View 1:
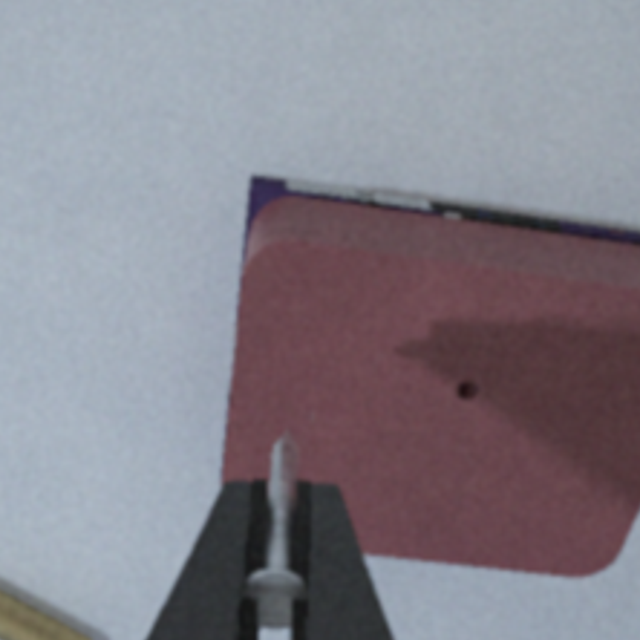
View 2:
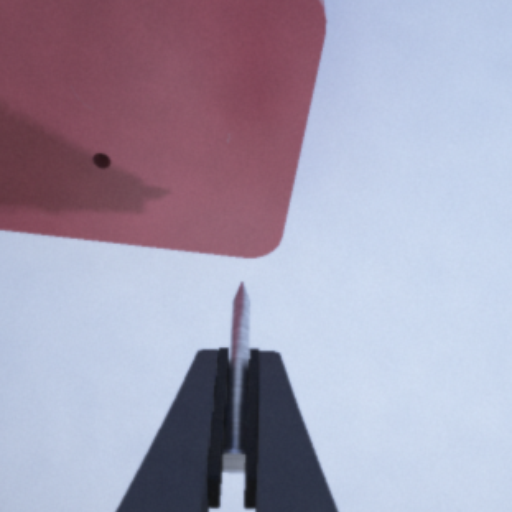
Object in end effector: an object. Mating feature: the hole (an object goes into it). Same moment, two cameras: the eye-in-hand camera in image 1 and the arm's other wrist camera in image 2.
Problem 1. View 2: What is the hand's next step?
Swing the object's back end 5° closer to the camera, pivoting on its leading end. Move the object 44.2 mm left and 1.3 mm closer to the camera. Then push it straight in.
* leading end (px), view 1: [287, 432]
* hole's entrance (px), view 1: [467, 390]
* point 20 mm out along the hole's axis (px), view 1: [479, 436]
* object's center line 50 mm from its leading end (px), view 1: [275, 593]
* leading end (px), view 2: [242, 282]
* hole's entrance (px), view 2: [101, 160]
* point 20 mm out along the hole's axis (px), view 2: [87, 202]
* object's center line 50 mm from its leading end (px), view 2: [234, 454]
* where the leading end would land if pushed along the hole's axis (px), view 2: [246, 197]
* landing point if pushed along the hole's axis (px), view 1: [292, 344]

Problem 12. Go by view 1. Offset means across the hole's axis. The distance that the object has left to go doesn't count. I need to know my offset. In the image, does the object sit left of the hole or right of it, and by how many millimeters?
Left of it, 40.2 mm

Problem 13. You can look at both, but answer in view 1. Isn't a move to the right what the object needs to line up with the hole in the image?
Yes
